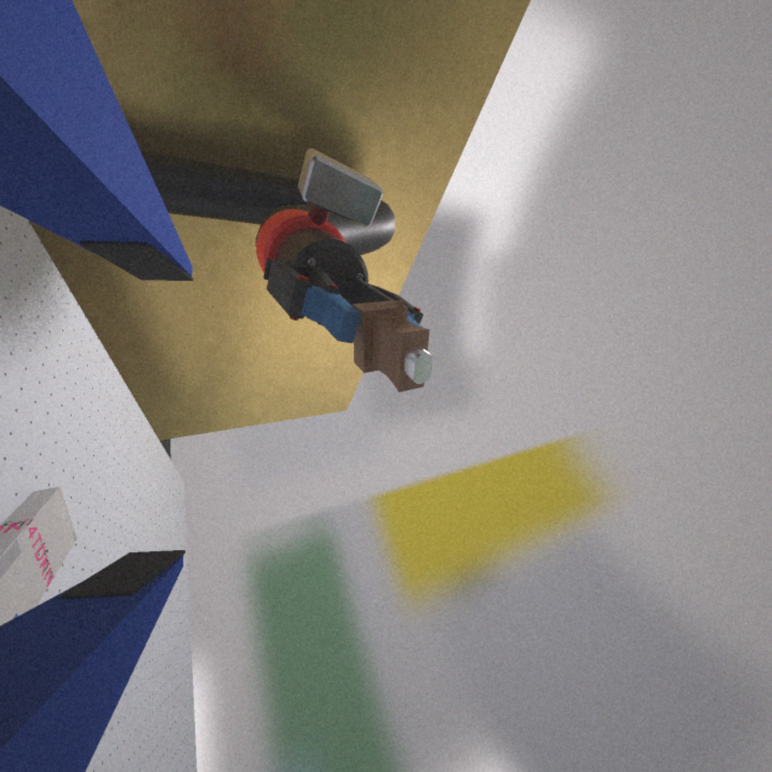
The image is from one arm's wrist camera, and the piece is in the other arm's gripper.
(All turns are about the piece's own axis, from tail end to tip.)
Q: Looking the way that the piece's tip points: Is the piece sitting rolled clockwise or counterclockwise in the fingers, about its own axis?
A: Clockwise
